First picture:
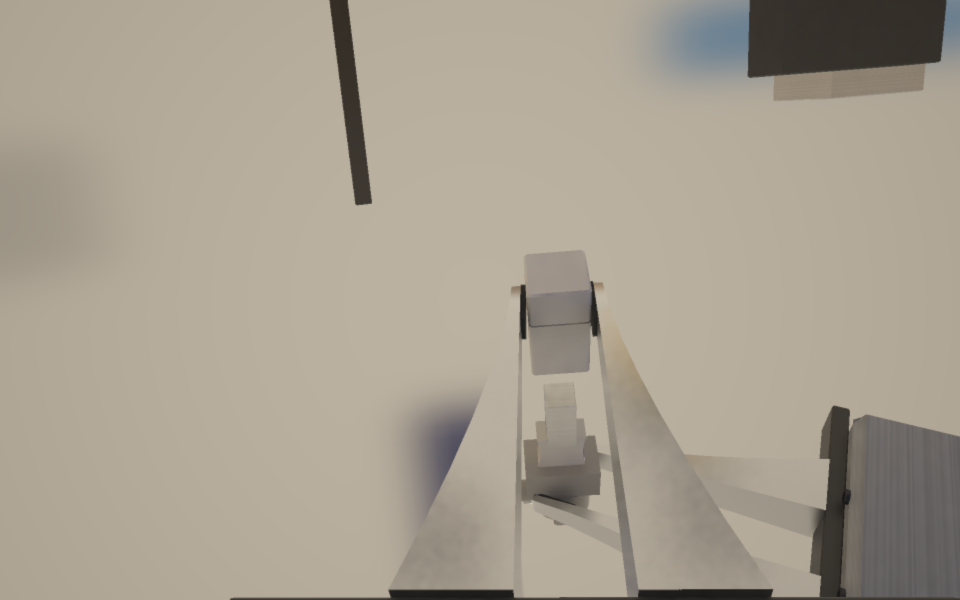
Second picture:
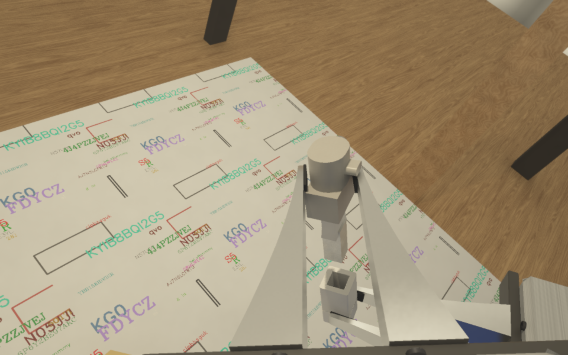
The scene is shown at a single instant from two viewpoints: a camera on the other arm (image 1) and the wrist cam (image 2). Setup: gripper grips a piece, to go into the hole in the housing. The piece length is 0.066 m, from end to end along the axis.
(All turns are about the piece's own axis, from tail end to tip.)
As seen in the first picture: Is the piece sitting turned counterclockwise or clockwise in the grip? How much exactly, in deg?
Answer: counterclockwise, 23°
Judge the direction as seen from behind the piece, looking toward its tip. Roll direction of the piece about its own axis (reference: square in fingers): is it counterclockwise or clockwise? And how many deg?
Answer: clockwise, 23°
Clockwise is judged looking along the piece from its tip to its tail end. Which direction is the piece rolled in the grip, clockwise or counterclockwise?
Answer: counterclockwise
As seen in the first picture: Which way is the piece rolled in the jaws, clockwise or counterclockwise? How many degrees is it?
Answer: counterclockwise, 23°
